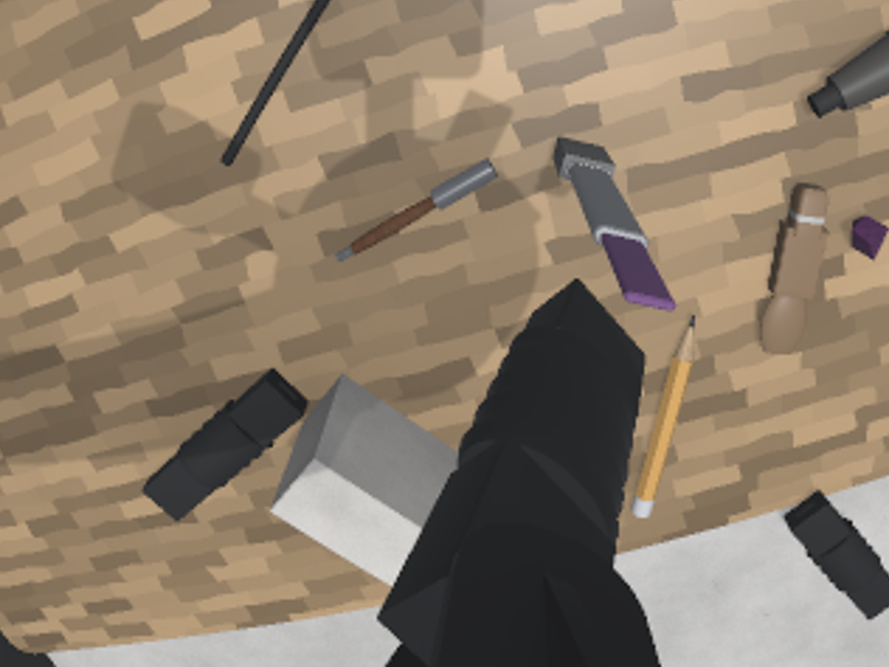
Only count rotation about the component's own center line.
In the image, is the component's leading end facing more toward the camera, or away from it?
away

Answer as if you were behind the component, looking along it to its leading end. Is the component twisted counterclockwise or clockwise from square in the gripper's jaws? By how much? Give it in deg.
clockwise, 21°

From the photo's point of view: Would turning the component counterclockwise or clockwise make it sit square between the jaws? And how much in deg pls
counterclockwise, 21°
